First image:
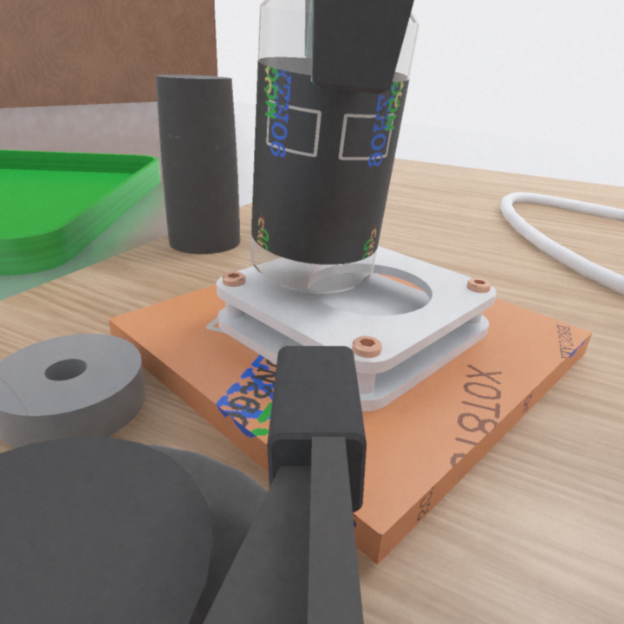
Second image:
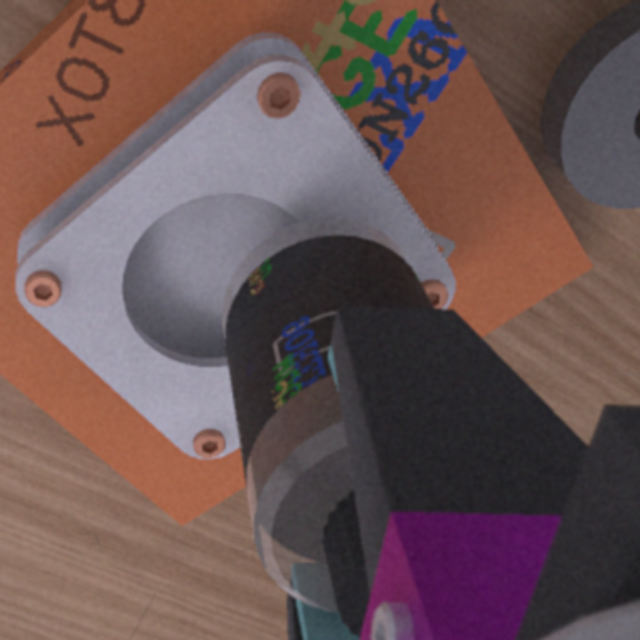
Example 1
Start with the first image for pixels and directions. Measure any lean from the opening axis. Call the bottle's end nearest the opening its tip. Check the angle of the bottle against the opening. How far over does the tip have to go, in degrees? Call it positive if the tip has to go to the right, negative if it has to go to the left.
+4°
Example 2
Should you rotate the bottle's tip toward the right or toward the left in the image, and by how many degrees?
Toward the right, 4°
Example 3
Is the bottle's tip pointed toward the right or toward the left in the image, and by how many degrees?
Toward the left, 4°
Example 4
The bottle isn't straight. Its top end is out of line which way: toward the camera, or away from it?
toward
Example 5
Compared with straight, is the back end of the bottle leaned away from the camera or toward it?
Toward the camera
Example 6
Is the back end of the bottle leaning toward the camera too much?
Yes
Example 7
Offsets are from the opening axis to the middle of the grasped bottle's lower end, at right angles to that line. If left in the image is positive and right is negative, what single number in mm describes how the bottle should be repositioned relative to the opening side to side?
-16.2 mm
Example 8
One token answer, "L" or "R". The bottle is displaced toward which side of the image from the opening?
L
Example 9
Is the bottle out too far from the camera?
No
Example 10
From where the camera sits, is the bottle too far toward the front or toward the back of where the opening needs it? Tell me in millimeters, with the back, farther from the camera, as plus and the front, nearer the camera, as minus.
-1.5 mm
